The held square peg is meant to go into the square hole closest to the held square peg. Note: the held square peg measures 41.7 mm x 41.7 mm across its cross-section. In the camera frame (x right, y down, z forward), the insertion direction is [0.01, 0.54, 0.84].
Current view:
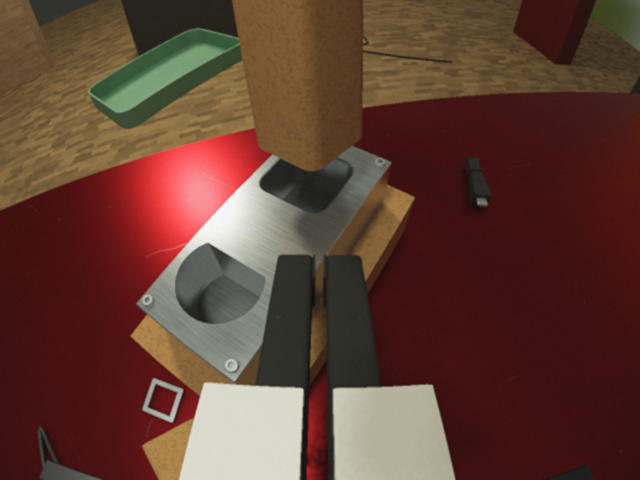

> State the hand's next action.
Tilt the held square peg's top 2 degrees right and 7 degrees towards the camera, pivoting on its tip. Roll it 8 degrees counterclockwise, as seen from its top. Shift the held square peg 3 mm left and 4 mm away from the camera. Then guide it straight in.
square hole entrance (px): (306, 175)
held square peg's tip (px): (310, 138)
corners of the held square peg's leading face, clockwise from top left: (252, 145), (307, 111), (367, 134), (313, 174)
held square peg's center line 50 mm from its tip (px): (302, 46)
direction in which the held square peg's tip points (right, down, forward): [0.05, 0.64, 0.76]
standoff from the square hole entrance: 32 mm
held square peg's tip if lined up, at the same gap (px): (304, 133)
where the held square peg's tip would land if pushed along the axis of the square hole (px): (311, 180)
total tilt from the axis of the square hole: 8 degrees
